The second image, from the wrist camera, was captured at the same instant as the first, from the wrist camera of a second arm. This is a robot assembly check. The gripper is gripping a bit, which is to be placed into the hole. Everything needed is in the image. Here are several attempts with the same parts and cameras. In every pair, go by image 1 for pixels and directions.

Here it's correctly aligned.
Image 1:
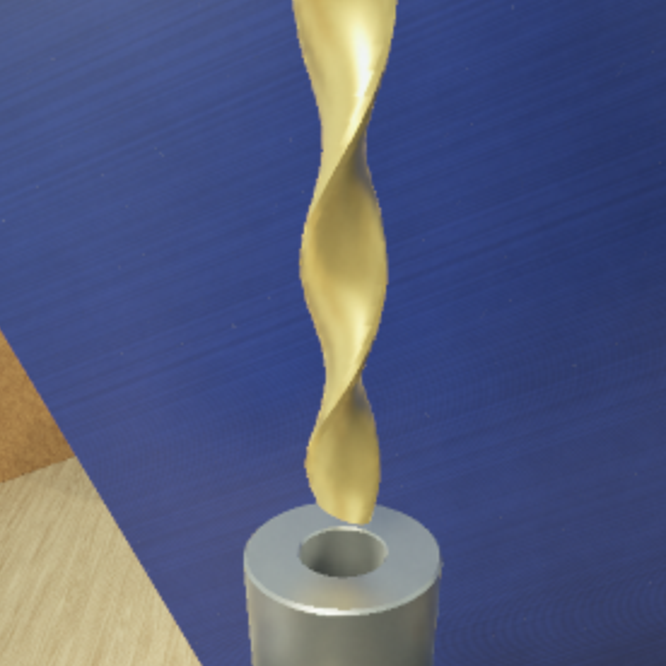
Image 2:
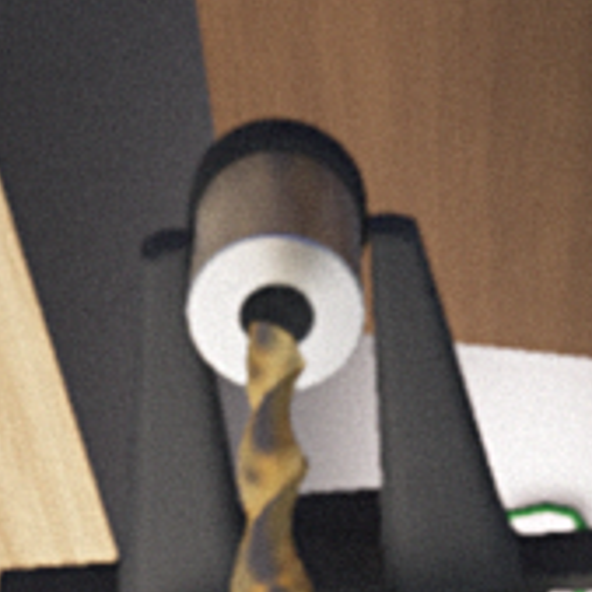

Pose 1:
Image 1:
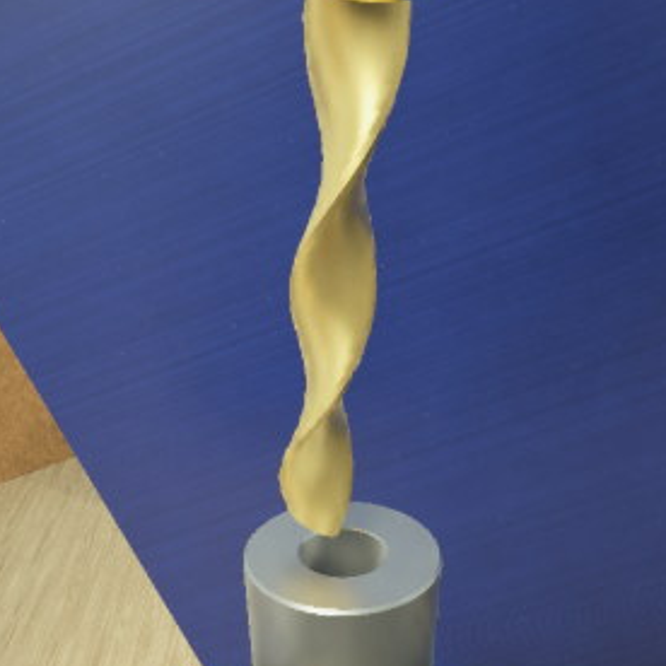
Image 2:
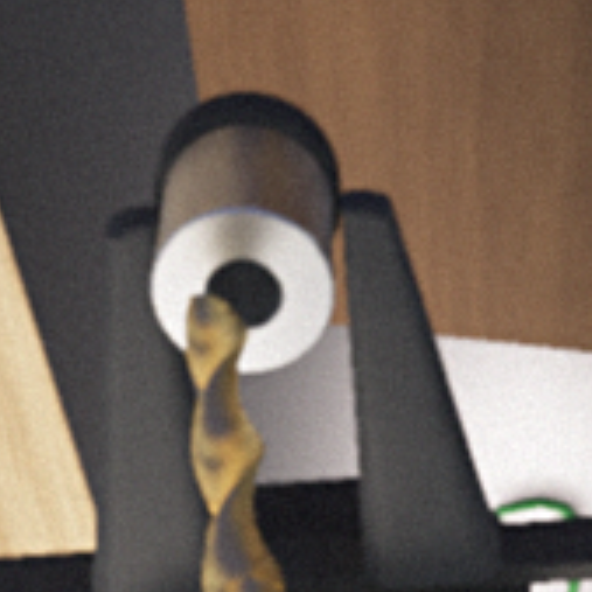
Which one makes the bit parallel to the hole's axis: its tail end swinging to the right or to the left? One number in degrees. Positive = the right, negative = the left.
-5.4
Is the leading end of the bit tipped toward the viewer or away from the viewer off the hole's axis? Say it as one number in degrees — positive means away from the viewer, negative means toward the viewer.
4.7
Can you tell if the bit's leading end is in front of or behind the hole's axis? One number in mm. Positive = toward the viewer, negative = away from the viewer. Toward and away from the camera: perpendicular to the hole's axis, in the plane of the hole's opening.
-0.5
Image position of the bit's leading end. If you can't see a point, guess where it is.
[312, 517]

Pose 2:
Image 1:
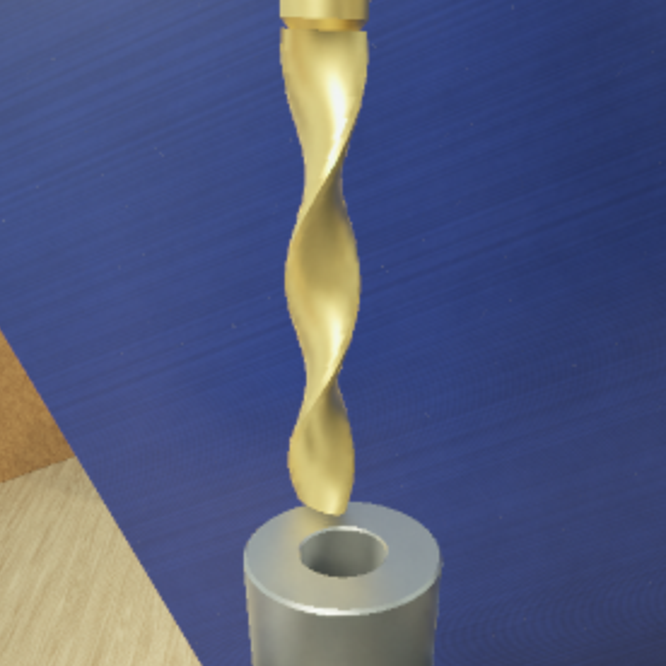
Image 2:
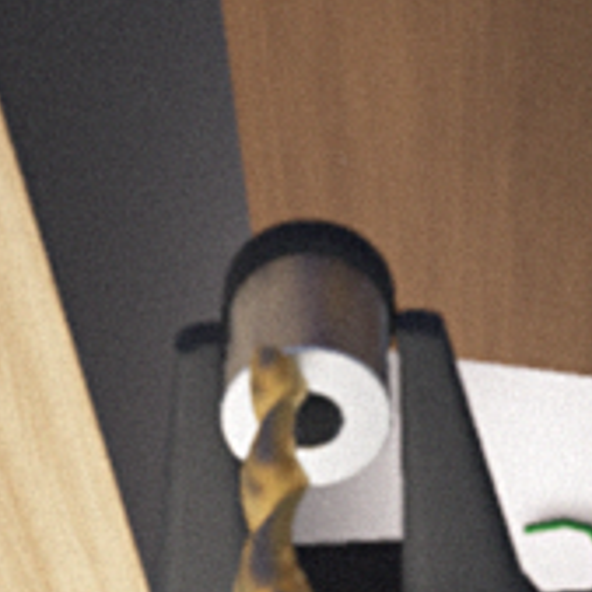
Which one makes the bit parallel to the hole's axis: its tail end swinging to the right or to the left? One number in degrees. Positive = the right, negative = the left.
-1.2
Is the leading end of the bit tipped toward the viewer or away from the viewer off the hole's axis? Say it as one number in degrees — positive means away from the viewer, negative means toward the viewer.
-4.0
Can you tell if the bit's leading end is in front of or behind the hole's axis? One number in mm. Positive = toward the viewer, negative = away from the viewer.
-9.6
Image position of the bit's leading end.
[321, 502]
